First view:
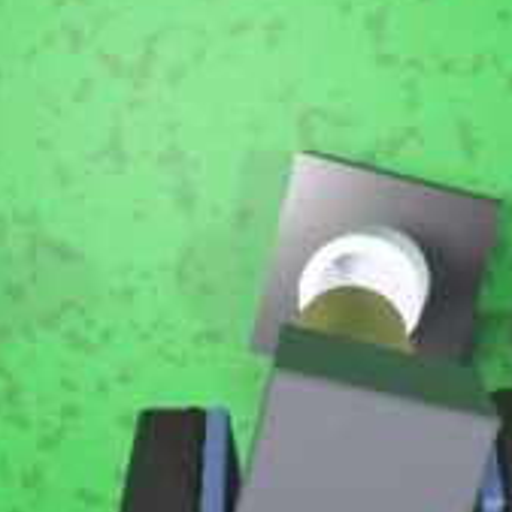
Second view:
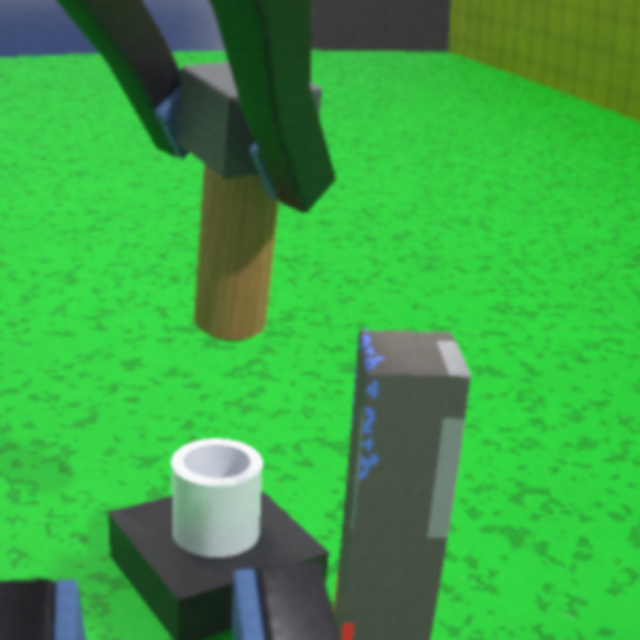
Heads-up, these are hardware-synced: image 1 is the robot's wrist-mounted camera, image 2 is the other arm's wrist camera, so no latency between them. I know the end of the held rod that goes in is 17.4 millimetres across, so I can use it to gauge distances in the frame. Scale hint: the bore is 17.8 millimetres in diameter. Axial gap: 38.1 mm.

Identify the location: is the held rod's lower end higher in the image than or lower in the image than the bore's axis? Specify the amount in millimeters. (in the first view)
Higher, 0.1 mm

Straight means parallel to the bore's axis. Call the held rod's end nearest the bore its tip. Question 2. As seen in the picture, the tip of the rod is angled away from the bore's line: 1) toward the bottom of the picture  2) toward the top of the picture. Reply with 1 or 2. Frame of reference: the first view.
2

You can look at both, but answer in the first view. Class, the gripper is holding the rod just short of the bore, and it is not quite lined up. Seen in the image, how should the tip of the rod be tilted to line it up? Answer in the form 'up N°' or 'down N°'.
down 3°

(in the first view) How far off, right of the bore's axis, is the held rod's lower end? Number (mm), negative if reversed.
+3.3

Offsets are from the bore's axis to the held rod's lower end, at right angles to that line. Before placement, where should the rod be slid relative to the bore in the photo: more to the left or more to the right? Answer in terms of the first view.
It should be slid more to the left.

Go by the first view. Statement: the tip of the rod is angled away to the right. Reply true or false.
false
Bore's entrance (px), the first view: (359, 297)
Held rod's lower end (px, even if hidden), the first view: (350, 338)
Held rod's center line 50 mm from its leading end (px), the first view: (356, 456)
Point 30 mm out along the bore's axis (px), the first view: (336, 328)
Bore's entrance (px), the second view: (217, 460)
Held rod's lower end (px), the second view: (229, 327)
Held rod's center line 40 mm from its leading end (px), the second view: (242, 171)
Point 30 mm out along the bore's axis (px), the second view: (218, 354)
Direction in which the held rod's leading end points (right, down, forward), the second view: [-0.05, 0.86, 0.51]
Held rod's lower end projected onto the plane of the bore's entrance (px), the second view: (226, 465)
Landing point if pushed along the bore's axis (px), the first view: (377, 297)

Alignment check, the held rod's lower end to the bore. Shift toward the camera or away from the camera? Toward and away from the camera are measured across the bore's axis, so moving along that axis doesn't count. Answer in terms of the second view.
Away

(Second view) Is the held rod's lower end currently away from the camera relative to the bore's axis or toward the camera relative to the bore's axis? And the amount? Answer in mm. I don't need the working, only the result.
Toward, 2.3 mm
